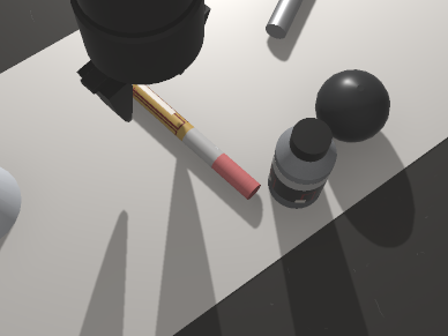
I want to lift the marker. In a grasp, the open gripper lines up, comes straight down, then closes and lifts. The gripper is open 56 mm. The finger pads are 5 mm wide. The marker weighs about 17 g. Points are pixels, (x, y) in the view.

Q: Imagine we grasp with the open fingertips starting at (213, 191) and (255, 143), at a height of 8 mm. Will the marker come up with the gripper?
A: Yes
